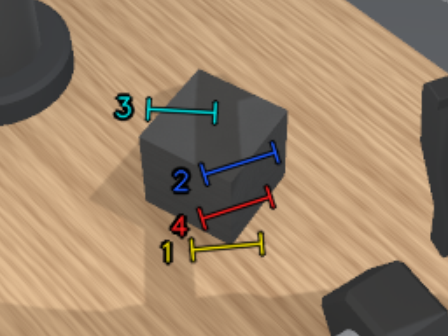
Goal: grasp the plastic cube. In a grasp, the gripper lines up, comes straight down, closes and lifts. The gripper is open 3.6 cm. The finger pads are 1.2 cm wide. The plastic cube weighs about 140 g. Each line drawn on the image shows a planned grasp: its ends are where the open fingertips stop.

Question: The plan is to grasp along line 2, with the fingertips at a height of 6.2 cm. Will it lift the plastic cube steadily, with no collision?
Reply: No.
